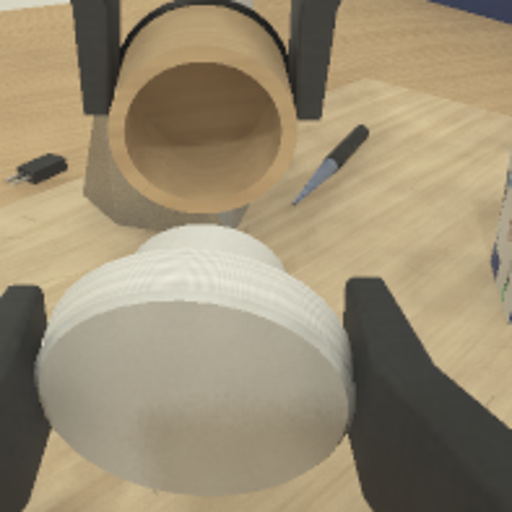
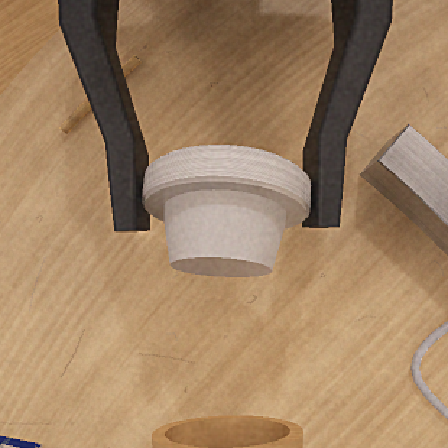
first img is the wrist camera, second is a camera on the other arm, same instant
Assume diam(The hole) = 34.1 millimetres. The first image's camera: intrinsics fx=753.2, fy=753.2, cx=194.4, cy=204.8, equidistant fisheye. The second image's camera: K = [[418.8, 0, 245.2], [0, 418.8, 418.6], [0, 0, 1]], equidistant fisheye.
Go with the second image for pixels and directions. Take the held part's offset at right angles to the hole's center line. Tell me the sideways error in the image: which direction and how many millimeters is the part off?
Left, 0.7 mm
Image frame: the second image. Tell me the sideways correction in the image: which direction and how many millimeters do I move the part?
Right, 0.7 mm
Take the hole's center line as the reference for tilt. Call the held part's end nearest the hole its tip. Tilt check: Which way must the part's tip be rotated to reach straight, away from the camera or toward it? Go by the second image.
The tip must be rotated 2° away from the camera.
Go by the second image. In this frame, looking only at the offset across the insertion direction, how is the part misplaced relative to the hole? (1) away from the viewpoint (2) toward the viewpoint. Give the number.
1
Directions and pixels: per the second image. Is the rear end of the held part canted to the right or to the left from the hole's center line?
right
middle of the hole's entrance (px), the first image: (202, 134)
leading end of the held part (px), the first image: (207, 290)
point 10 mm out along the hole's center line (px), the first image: (202, 157)
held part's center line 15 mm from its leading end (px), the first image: (198, 354)
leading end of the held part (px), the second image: (220, 268)
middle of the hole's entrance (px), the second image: (227, 430)
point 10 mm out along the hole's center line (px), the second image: (226, 394)
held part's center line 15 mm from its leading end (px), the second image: (224, 217)
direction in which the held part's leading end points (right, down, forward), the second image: [-0.06, 0.98, 0.16]
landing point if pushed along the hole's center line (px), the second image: (224, 425)
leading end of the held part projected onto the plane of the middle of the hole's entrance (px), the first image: (207, 159)
